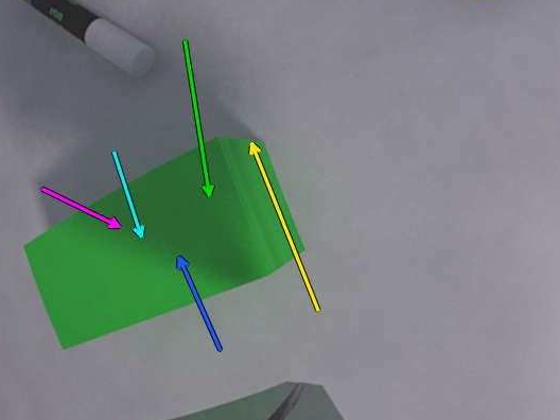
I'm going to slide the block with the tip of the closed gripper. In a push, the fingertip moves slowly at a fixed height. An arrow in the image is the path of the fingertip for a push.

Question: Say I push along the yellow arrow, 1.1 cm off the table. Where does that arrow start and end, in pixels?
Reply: From [317, 309] to [252, 144]

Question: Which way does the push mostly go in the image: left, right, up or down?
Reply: up

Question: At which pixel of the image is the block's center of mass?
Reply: [152, 249]

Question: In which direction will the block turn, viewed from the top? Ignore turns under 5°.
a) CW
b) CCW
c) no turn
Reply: b
